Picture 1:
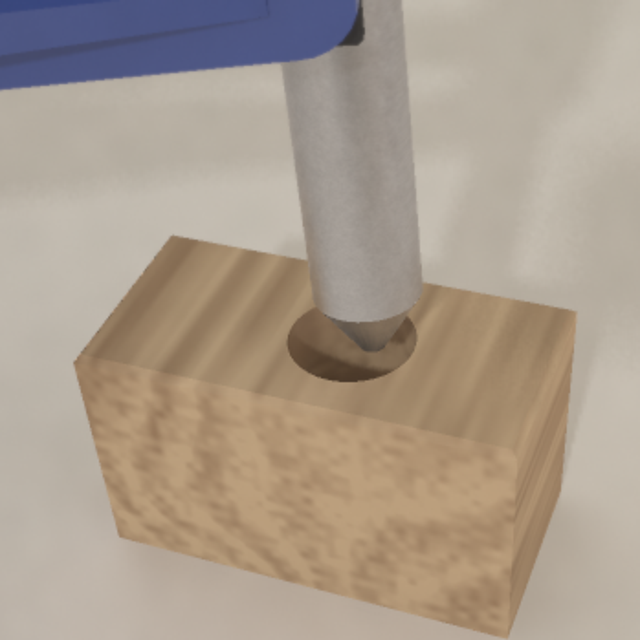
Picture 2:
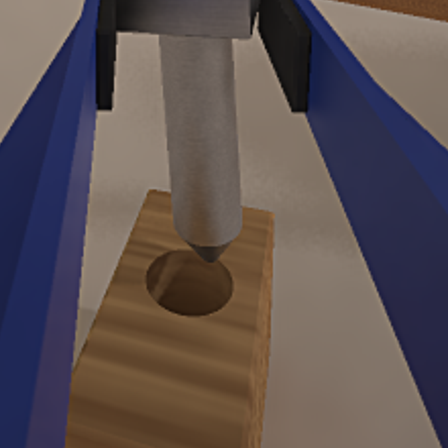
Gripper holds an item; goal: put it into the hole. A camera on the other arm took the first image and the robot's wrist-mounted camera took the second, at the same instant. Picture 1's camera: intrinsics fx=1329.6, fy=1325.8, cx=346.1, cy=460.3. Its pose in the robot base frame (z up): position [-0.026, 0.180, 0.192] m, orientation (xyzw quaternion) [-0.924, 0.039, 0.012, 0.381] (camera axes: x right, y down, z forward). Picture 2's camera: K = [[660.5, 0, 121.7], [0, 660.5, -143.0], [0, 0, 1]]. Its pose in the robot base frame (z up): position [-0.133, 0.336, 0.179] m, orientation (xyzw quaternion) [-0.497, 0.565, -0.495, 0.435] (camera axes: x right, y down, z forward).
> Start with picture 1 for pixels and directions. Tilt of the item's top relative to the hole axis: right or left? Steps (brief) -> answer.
Leading end at (373, 344)
30 mm back along its center line: (349, 118)
If it were straight, that would be at (362, 129)
The difference has a component of 12.2 px left
At about 9.34 px/mm, that's 12.2 / 9.34 = 1.3 mm
Its top leans asin(1.3 / 30) = 2° that way, so its leading end points right
Answer: Left

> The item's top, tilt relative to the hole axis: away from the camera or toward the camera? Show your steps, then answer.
If it were straight, the item would be seen about 50° from end-on
It's seen about 55° from end-on
Its top leans 55 - 50 = 5° away from the camera, so its leading end points toward the camera
Answer: Away

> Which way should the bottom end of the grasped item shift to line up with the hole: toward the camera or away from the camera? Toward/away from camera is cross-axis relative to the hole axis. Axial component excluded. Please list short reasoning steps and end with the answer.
Picture 1: leading end at (373, 344), hole at (351, 338)
Picture 2: leading end at (209, 256), hole at (189, 280)
Let g be the gap along the axis, d the offset away from picture 1's camera, and s the offset to the right in picture 1
s ≈ 2.6 mm
In picture 1 it looks -0.9 mm out along the axis: 0.77 g + 0.64 d - 0.01 s = -0.9
In picture 2 it looks 3.9 mm across the axis (right is positive): -0.98 d - 0.2 s = 3.9
Solving: g = 2.6 mm, d = -4.5 mm
Answer: Away

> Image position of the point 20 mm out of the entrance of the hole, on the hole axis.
(343, 206)

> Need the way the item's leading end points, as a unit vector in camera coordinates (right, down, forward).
[0.10, 0.76, 0.64]

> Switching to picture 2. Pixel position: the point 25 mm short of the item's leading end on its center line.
(202, 139)

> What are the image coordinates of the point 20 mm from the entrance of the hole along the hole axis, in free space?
(190, 182)

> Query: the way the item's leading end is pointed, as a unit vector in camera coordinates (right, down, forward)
[0.08, 0.98, 0.18]

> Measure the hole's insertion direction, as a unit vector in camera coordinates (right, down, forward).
[0.00, 0.99, 0.13]

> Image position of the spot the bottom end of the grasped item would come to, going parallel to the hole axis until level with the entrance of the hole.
(209, 268)

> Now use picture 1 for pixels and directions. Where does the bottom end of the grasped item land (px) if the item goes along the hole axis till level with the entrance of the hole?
(373, 360)

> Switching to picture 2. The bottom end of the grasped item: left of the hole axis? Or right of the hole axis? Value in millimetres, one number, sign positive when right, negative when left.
3.8

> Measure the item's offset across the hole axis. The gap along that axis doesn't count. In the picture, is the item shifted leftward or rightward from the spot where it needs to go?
It's shifted rightward.
